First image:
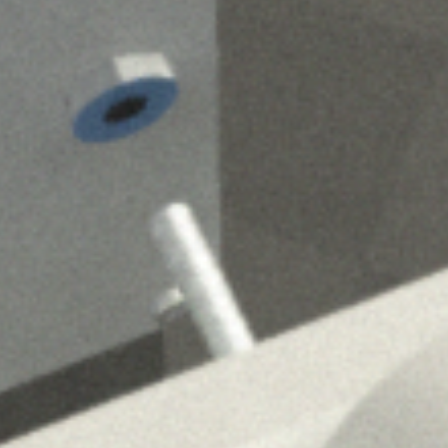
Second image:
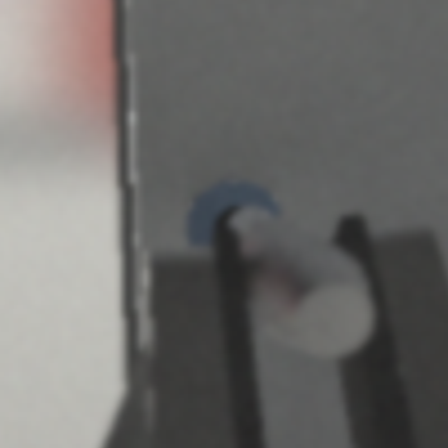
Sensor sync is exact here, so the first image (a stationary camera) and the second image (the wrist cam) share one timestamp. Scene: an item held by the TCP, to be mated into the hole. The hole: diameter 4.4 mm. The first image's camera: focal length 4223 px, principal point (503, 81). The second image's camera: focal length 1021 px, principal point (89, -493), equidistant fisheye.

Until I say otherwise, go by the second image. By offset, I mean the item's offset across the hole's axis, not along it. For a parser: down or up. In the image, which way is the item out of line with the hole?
up

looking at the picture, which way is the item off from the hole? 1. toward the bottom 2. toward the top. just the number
2

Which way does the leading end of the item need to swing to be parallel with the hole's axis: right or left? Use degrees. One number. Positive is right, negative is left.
0
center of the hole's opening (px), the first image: (125, 109)
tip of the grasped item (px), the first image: (166, 212)
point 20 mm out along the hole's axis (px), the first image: (215, 295)
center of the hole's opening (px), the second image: (234, 225)
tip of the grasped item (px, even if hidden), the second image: (250, 225)
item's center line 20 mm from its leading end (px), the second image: (281, 262)
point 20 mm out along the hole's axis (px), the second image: (260, 257)
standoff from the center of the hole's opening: 10 mm
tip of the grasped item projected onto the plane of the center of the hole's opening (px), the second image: (238, 212)
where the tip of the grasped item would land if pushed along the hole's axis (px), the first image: (121, 119)
